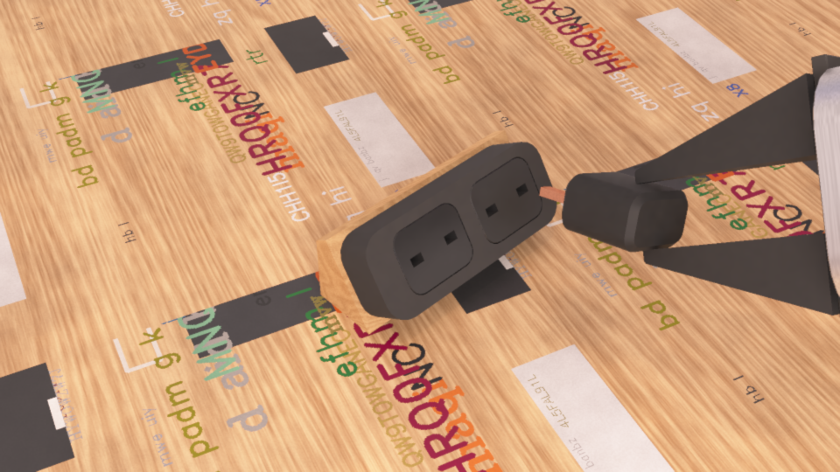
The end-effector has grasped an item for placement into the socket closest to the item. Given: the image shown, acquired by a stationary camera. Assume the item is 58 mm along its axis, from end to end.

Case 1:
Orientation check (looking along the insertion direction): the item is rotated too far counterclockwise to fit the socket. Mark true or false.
False
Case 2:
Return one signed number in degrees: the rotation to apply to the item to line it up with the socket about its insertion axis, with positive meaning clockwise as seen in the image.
-25
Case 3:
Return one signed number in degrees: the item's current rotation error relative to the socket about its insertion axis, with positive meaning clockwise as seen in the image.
25
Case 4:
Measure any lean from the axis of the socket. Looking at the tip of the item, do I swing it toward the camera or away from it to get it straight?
Away
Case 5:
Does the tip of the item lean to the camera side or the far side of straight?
It leans to the camera side, by 6°.
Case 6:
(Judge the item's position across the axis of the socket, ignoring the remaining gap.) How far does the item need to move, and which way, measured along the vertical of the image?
3.8 mm toward the bottom
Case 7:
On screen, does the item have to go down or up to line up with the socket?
Down
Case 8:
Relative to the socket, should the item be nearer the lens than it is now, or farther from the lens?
Farther
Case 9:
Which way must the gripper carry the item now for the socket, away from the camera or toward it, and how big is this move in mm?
Away from the camera, 3.3 mm.
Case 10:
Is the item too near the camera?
Yes
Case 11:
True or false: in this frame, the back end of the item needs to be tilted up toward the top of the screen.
True
